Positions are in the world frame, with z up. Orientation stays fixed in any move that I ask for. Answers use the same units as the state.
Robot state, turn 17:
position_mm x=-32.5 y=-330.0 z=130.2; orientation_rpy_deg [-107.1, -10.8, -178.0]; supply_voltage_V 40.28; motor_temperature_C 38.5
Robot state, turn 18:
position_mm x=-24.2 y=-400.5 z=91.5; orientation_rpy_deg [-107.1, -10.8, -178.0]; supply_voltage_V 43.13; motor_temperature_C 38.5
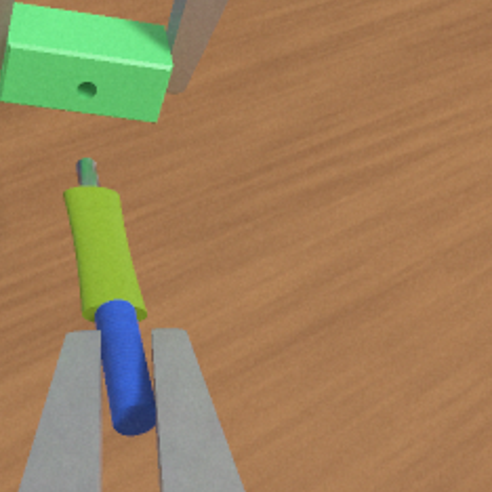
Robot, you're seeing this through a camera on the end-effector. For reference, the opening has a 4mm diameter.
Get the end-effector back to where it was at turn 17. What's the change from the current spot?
x=-8.3 y=70.5 z=38.7
